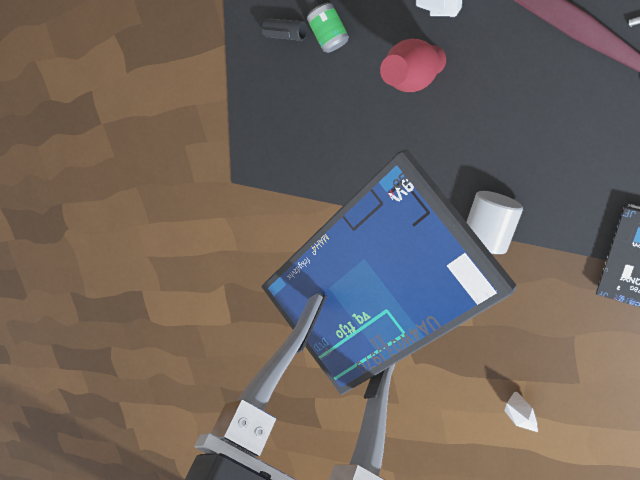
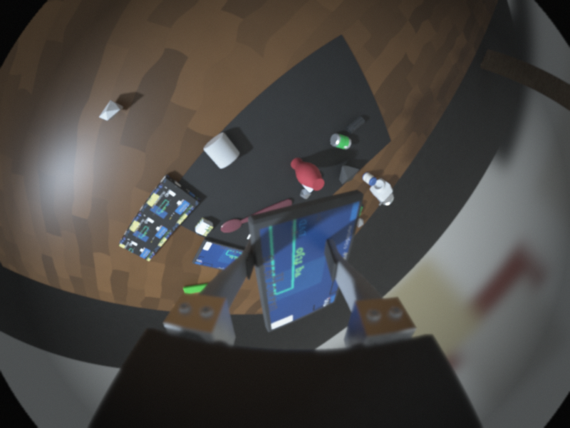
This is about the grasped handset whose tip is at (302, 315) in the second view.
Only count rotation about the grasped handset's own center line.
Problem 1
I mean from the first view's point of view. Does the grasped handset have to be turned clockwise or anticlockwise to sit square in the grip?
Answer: anticlockwise
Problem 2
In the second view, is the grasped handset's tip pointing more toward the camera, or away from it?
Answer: away
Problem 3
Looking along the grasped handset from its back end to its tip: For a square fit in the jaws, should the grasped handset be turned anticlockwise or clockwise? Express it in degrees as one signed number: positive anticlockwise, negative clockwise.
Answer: -28
